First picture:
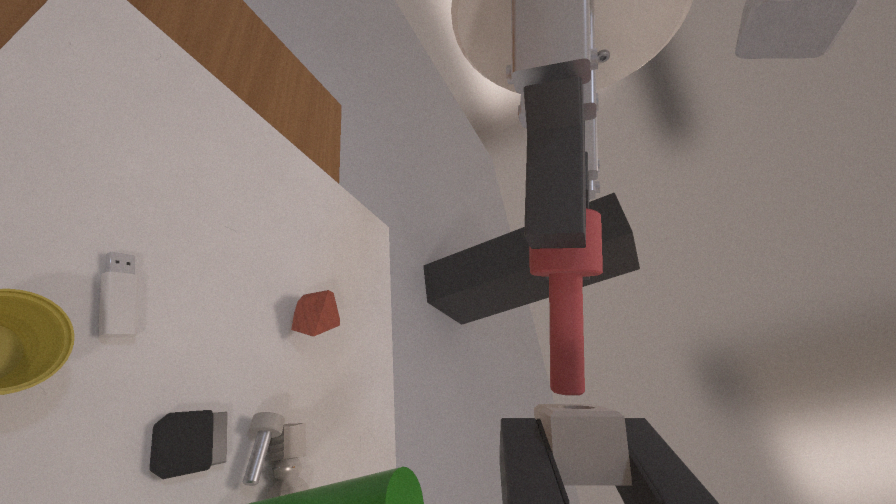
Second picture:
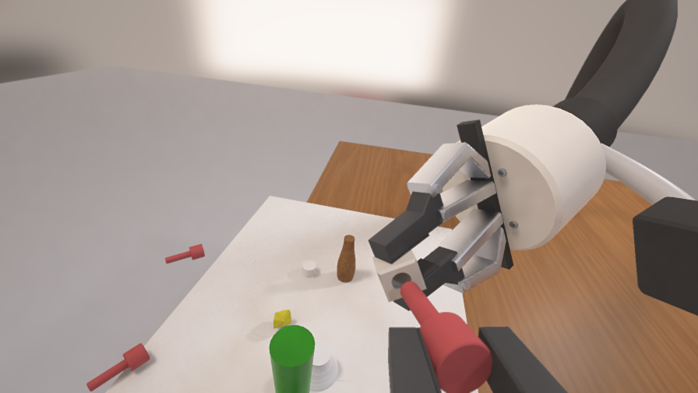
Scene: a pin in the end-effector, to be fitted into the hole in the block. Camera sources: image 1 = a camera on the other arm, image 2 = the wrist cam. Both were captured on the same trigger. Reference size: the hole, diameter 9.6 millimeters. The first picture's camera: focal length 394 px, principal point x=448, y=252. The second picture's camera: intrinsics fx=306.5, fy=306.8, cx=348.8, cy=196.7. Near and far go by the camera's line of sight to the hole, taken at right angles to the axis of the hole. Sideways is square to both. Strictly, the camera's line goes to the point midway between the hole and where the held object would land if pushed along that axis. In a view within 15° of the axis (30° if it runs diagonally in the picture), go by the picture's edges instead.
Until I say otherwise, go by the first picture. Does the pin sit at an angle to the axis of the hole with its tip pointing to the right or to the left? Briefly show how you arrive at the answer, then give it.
Tip at x=567, y=392
30 mm back along its center line: x=565, y=279
If it were straight, that would be at x=558, y=281
The difference has a component of 6.8 px to the right
At about 3.69 px/mm, that's 6.8 / 3.69 = 1.8 mm
Its back end leans asin(1.8 / 30) = 3° that way, so its tip points to the left
=> Left
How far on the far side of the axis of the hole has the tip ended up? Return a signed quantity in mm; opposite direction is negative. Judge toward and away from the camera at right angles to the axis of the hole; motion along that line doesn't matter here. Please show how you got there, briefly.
The first picture: tip at x=567, y=392, hole at x=576, y=407
The second picture: tip at x=408, y=289, hole at x=401, y=281
Let g be the gap along the axis, d the offset away from the first picture's camera, and s the offset to the right in the first picture
s ≈ -2.0 mm
In the first picture it looks 3.5 mm out along the axis: 1.0 g + 0.09 d = 3.5
In the second picture it looks 1.7 mm across the axis (right is positive): -0.95 d + 0.3 s = 1.7
Solving: g = 3.7 mm, d = -2.4 mm
=> -2.4
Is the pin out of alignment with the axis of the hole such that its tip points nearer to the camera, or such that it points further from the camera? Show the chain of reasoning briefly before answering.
If it were straight, the pin would be seen about 86° from end-on
It's seen about 79° from end-on
Its back end leans 86 - 79 = 7° nearer to the camera, so its tip points further from the camera
=> Further
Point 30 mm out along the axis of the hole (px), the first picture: x=567, y=295
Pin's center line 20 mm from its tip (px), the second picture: x=427, y=315
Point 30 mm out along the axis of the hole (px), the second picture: x=419, y=326
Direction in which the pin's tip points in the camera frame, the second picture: [-0.18, -0.23, 0.96]
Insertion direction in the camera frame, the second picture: [-0.06, -0.31, 0.95]
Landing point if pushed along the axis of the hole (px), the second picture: x=406, y=284
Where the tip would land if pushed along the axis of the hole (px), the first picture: x=568, y=407
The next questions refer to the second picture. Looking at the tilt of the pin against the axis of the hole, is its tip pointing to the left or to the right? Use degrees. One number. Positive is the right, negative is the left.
-8
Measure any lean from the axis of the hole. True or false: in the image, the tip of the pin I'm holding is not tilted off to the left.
False
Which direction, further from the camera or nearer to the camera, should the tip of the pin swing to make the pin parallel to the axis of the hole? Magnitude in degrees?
1° nearer
